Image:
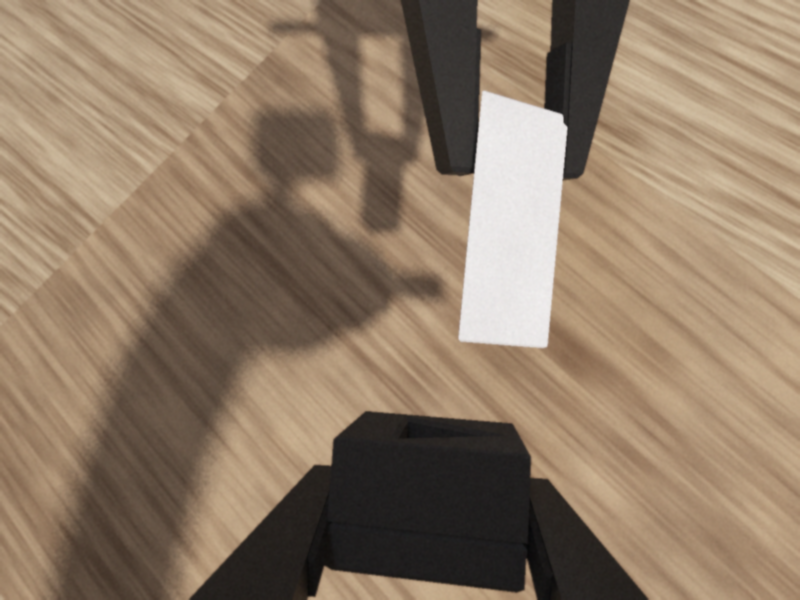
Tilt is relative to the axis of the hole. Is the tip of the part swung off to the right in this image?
No.
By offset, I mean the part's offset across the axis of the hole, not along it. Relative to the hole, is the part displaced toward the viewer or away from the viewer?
Away from the viewer
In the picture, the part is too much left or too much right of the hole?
Too much right
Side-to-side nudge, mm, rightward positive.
-10.2 mm
